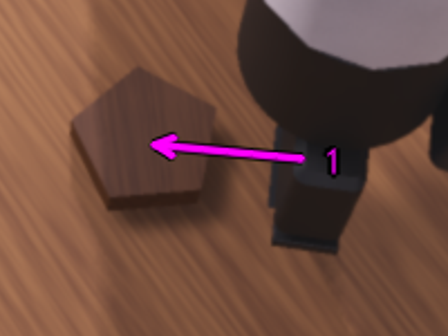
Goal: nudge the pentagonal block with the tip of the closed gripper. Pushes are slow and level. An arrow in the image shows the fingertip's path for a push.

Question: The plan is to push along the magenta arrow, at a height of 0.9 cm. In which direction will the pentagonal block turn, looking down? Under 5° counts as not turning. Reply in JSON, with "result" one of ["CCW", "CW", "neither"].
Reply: {"result": "neither"}
